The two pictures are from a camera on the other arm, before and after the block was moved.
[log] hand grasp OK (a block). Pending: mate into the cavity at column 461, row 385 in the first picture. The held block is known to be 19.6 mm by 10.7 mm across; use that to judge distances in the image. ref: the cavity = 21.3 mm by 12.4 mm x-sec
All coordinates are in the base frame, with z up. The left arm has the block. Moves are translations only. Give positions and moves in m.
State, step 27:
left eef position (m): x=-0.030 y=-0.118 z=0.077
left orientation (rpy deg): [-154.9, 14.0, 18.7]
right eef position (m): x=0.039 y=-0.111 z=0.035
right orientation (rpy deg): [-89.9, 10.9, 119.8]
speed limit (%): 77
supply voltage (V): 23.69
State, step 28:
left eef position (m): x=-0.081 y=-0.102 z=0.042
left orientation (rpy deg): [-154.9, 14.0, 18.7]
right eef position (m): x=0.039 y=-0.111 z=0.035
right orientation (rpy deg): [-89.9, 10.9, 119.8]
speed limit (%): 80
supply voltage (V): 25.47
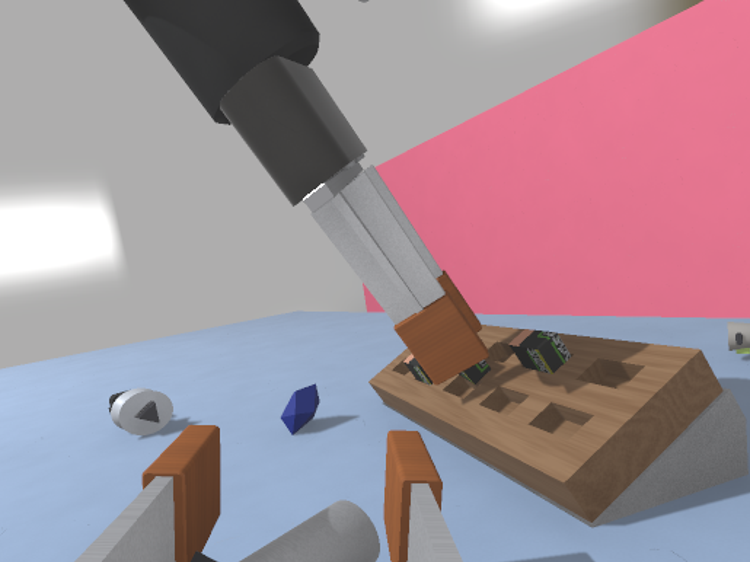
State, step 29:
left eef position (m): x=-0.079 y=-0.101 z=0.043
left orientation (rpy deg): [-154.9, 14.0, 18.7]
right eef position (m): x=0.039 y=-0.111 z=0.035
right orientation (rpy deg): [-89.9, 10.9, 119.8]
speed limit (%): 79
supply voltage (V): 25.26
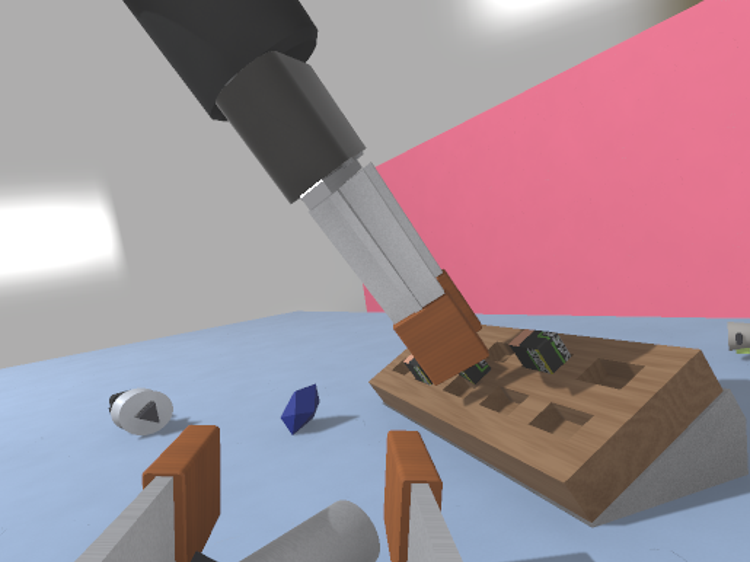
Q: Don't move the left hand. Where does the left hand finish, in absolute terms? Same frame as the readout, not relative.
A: x=-0.079 y=-0.101 z=0.043
